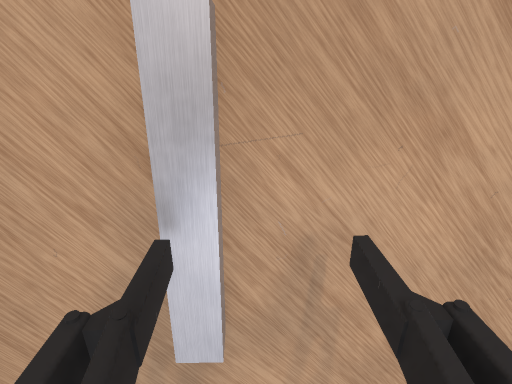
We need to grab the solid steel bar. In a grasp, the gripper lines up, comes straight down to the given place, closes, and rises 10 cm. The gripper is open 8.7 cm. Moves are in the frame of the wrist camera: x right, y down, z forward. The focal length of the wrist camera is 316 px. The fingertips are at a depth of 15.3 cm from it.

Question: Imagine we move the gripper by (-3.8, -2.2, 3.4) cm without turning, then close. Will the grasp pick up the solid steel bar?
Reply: Yes.

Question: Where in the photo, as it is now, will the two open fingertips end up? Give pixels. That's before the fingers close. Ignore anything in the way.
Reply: (123, 205) and (271, 203)

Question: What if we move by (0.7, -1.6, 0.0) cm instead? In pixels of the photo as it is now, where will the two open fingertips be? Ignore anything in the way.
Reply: (186, 221) and (365, 217)

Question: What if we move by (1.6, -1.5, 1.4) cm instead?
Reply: (208, 220) and (372, 217)

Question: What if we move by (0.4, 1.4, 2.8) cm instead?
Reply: (191, 269) and (342, 265)

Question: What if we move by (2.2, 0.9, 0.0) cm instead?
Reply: (217, 274) and (395, 269)

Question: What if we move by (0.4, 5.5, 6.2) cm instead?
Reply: (201, 318) and (329, 315)

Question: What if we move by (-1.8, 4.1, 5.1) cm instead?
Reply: (164, 302) and (299, 299)
